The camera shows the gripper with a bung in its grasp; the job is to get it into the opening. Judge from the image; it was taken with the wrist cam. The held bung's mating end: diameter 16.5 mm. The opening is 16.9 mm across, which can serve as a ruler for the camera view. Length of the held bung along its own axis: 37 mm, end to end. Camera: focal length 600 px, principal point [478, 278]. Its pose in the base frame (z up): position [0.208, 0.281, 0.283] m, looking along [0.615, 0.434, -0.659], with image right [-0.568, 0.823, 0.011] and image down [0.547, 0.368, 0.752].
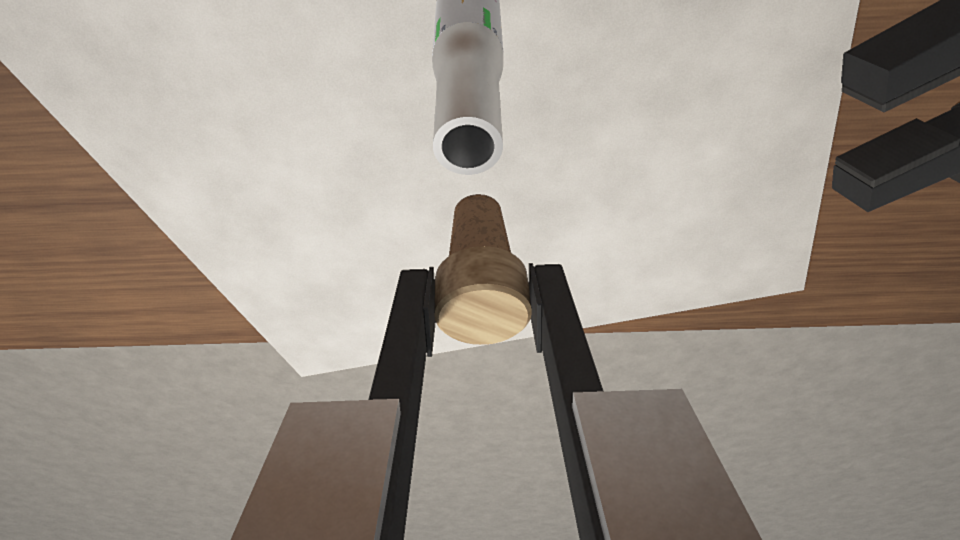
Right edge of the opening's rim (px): [494, 147]
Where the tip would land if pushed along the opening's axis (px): [476, 138]
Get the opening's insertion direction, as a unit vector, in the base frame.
[0.00, 0.00, -1.00]
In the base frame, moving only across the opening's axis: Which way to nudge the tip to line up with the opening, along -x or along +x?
+x
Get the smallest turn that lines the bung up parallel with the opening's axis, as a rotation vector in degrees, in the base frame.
[1, 1, 0]
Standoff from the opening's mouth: 34.0 mm
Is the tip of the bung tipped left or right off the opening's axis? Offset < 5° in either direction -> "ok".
ok
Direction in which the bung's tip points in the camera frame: [-0.04, -0.75, 0.66]
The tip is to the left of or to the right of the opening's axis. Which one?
Right
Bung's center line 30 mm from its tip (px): [482, 295]
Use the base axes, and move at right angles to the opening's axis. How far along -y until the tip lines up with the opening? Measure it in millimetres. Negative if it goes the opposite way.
+0.5
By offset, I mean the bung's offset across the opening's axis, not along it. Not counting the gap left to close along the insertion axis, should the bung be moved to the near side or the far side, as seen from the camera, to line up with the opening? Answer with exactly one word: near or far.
far
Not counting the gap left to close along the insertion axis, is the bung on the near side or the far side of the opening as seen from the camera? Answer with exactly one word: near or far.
near
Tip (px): [477, 212]
